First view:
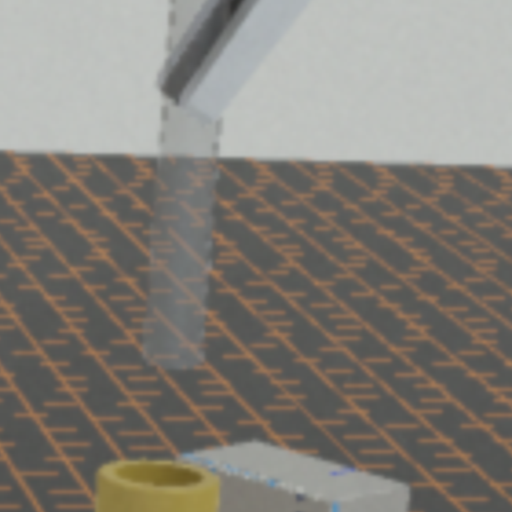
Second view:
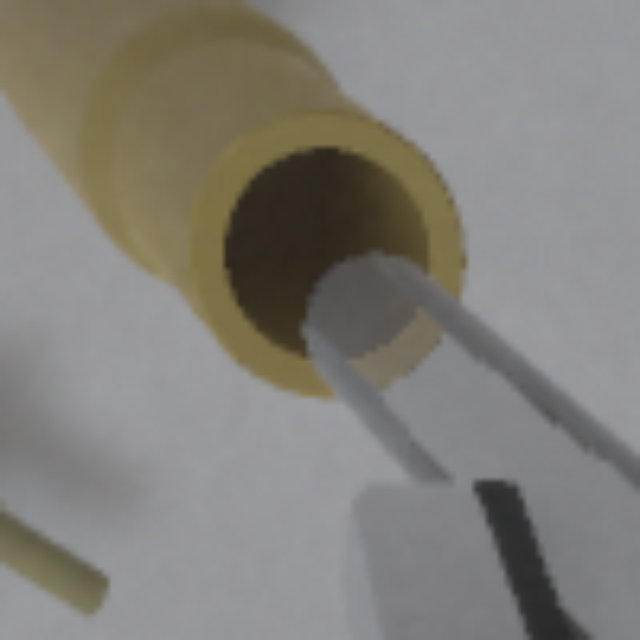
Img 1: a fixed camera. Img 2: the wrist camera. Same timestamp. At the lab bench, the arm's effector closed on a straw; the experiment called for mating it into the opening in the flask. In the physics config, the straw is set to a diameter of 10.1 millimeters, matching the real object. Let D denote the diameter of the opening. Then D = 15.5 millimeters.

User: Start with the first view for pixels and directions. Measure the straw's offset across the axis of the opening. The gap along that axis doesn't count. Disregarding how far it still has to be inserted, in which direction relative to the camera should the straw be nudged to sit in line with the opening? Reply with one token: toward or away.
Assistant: away
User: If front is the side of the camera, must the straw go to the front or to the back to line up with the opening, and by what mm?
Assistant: To the back, 1 mm.
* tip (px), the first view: (171, 362)
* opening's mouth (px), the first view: (159, 474)
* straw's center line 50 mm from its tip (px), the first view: (194, 71)
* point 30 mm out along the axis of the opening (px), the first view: (172, 304)
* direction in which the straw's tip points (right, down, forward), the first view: [-0.04, 0.97, 0.24]
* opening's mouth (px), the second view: (327, 254)
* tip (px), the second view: (379, 330)
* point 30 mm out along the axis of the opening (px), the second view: (444, 365)
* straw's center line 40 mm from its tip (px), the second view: (580, 528)
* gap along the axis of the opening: 20 mm
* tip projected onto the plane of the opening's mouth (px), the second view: (306, 259)
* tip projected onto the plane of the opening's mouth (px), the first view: (162, 477)
